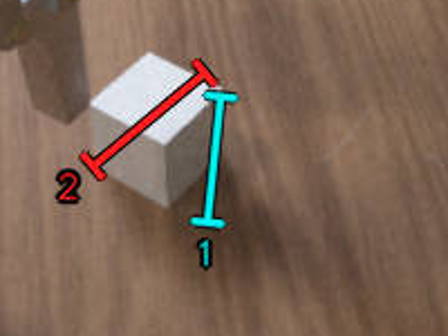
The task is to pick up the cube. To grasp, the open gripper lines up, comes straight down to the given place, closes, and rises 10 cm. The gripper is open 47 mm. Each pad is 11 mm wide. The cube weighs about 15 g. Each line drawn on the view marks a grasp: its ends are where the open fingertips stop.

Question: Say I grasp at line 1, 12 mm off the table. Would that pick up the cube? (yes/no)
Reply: no
